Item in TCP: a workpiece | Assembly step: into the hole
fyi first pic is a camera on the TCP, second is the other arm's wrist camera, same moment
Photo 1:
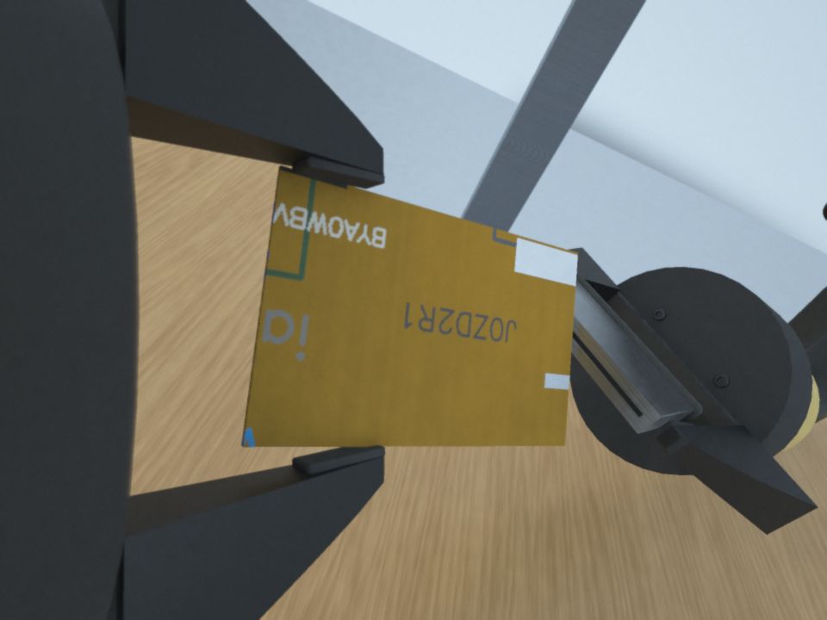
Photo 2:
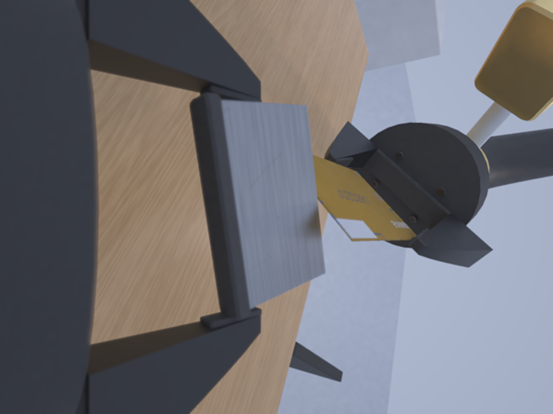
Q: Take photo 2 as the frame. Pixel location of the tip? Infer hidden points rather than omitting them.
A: x=307, y=184
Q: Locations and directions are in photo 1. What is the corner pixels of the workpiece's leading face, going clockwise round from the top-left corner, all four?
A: x=575, y=258, x=578, y=257, x=565, y=440, x=563, y=440
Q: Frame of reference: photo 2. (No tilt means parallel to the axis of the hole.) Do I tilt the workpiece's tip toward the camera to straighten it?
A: No.
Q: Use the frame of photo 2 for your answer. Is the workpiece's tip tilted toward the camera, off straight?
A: Yes.
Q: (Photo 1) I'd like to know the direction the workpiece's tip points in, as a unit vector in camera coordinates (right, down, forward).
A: [0.85, 0.14, 0.51]
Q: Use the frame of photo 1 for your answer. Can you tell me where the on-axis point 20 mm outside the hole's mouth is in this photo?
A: x=540, y=330
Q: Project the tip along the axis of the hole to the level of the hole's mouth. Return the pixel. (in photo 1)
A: x=573, y=347
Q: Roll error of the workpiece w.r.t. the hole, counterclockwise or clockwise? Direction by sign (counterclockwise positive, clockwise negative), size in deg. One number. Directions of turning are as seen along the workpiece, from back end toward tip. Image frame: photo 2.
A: -43
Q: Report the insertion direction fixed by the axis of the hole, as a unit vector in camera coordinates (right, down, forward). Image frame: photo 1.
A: [0.66, 0.10, 0.74]
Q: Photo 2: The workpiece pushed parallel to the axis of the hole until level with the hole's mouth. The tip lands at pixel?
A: x=303, y=185
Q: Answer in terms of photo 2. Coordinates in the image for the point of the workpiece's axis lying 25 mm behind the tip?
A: x=337, y=192
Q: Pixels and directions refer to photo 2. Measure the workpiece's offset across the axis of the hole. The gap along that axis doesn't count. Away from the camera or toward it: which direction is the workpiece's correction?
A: Toward the camera.
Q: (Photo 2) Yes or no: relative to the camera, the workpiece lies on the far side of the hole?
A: Yes
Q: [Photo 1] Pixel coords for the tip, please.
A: x=570, y=347
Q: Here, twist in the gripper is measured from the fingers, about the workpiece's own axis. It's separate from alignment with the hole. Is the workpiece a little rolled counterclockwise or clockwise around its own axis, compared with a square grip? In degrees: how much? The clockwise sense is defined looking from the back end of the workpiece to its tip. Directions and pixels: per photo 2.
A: 2° counterclockwise
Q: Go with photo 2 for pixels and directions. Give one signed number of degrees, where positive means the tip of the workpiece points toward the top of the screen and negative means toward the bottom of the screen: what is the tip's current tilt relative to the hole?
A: 12
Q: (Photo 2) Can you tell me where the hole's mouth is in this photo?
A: x=308, y=192
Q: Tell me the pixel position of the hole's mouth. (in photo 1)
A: x=574, y=335
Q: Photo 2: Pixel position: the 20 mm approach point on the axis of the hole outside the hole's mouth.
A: x=341, y=185
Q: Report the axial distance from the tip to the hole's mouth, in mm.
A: 2
